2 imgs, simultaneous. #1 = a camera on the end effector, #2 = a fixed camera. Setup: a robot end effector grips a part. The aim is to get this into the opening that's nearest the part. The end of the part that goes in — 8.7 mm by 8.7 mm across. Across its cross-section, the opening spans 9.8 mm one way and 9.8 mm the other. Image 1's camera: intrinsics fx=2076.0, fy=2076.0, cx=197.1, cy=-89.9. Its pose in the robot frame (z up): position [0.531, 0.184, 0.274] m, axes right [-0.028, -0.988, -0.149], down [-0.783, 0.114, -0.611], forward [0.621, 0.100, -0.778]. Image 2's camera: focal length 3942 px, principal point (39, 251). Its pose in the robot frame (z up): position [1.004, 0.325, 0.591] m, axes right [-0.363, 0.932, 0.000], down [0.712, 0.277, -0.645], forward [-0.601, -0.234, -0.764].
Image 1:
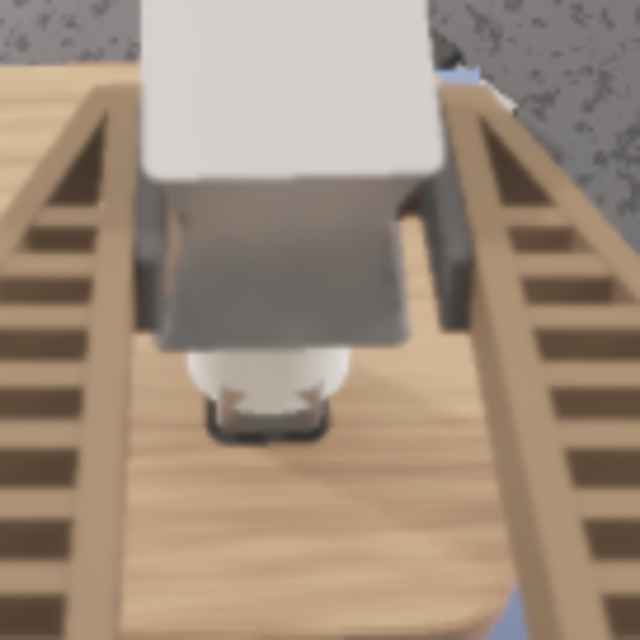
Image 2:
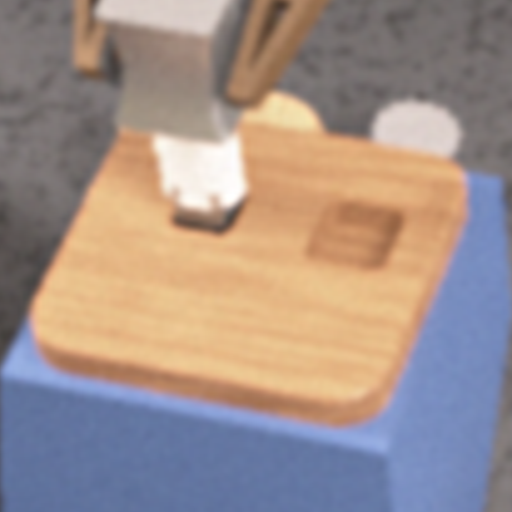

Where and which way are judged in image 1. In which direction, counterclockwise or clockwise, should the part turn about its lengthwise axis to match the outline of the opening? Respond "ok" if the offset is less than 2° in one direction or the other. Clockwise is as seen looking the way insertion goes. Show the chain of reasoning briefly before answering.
Across its tip, its midline runs from (217, 386) to (315, 383)
Matched to the opening, that would run from (217, 386) to (315, 383)
So it's rolled about 0°
So: ok
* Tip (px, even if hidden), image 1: (266, 385)
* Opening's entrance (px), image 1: (266, 386)
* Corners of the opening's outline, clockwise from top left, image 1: (206, 335), (320, 332), (328, 439), (210, 443)
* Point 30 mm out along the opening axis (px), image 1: (277, 206)
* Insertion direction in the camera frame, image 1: [0.00, 0.62, 0.78]
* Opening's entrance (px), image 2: (208, 208)
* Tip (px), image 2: (207, 207)
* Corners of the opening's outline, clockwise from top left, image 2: (190, 182), (247, 192), (226, 235), (169, 225)
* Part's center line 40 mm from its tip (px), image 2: (179, 29)
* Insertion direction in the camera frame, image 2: [0.14, 0.68, 0.72]
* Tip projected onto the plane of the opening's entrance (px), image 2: (208, 208)
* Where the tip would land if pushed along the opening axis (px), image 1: (266, 387)
